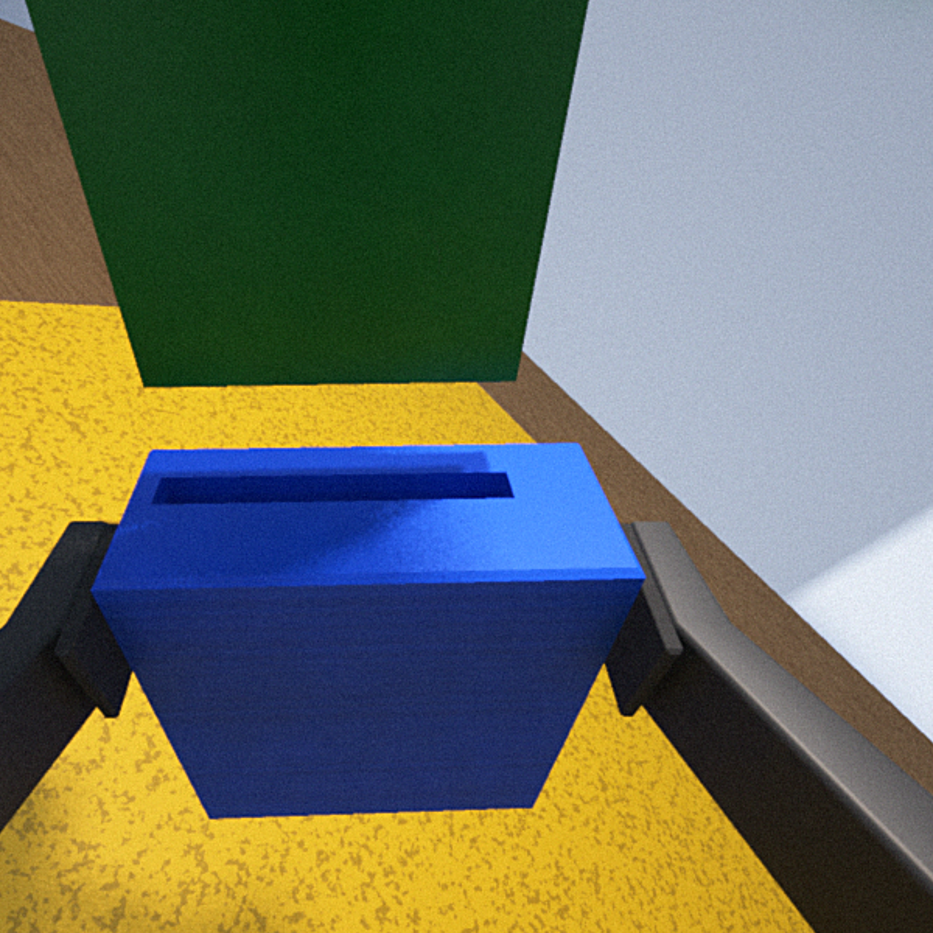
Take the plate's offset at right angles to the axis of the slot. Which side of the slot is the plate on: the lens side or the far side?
the far side
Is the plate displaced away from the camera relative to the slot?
Yes
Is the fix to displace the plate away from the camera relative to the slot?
No
